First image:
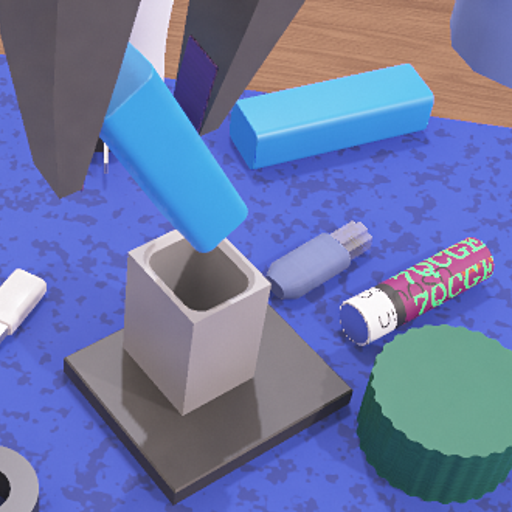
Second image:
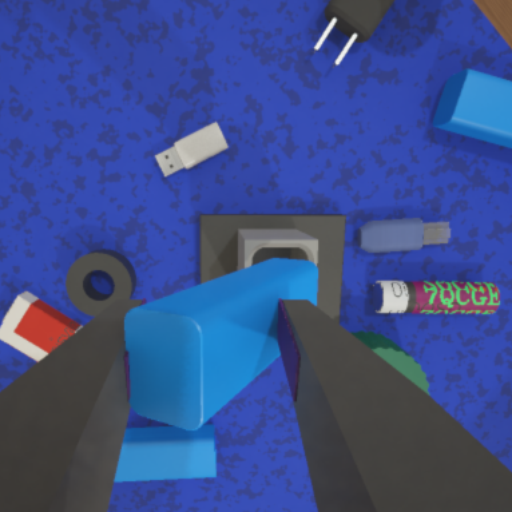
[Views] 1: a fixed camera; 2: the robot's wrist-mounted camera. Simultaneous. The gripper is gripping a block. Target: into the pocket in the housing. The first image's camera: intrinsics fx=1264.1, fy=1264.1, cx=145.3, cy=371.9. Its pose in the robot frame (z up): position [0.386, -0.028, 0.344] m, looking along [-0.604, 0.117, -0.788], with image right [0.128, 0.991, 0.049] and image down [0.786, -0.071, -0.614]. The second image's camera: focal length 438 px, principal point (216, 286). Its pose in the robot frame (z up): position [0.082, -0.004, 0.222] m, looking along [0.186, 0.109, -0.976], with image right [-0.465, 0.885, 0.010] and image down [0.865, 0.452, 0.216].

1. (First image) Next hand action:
Tilt the block's tail end 21.6 deg right and 20.6 deg away from the camera, pivoting on its tip. Then guide it straight in.
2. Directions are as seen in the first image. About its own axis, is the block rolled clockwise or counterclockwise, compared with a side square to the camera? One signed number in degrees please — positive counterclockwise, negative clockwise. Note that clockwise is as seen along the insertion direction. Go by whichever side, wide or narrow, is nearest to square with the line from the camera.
7.0
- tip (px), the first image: (203, 210)
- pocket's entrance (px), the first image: (199, 267)
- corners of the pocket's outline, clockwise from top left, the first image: (141, 254), (202, 225), (257, 281), (196, 312)
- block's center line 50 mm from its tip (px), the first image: (147, 134)
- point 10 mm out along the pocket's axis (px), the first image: (201, 247)
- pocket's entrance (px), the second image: (280, 282)
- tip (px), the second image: (290, 292)
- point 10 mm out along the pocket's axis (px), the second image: (283, 286)
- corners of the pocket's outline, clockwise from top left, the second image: (252, 247), (310, 247), (307, 315), (251, 315)
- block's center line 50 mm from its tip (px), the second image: (232, 327)
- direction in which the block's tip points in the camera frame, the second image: [0.48, -0.19, 0.85]
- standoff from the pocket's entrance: 26.1 mm
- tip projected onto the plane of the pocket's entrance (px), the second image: (280, 279)
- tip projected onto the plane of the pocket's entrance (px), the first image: (197, 265)
